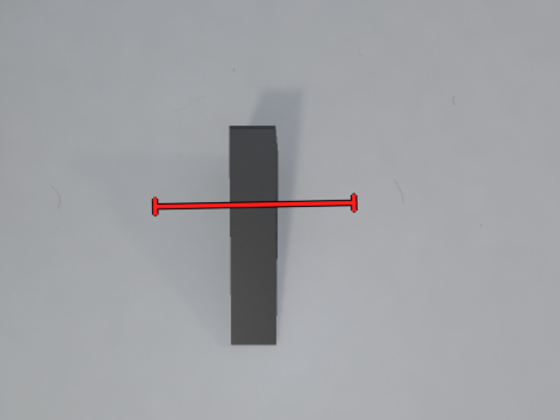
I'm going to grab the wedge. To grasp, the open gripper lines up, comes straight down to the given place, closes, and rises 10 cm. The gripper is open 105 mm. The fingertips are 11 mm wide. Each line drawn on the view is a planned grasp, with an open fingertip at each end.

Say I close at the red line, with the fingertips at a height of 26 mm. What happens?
It's held firmly, and lifts cleanly.
